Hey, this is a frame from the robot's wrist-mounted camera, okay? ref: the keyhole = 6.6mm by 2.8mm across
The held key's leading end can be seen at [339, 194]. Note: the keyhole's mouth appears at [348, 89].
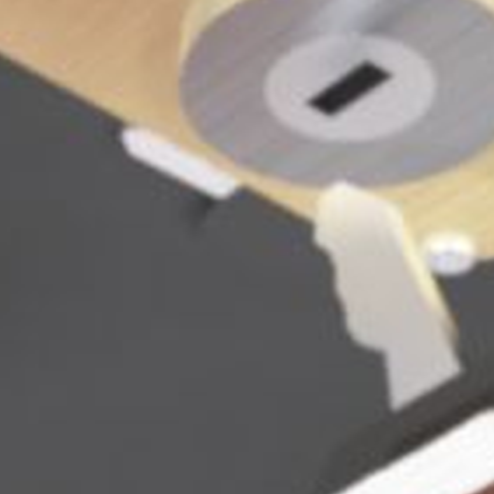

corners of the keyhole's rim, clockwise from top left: [303, 102], [367, 58], [395, 75], [331, 118]
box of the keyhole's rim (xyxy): [303, 58, 395, 118]
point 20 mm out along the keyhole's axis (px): [354, 309]
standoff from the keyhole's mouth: 7.0 mm
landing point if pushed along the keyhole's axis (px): [337, 122]
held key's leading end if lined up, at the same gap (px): [350, 161]
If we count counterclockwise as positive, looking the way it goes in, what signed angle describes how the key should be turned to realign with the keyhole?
10°
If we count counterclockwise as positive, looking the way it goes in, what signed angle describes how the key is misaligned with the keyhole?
-10°
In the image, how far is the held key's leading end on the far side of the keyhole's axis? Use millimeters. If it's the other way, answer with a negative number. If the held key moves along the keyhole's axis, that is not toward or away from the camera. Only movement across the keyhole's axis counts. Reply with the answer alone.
+3.9
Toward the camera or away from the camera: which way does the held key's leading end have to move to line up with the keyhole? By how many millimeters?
3.9 mm toward
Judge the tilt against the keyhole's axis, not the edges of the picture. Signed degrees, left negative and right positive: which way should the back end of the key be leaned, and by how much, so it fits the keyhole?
-18°
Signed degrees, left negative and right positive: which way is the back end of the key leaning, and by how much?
+18°
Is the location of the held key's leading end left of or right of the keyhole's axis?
left
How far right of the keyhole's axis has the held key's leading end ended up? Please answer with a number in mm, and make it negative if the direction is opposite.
-0.9
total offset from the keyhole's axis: 4.0 mm
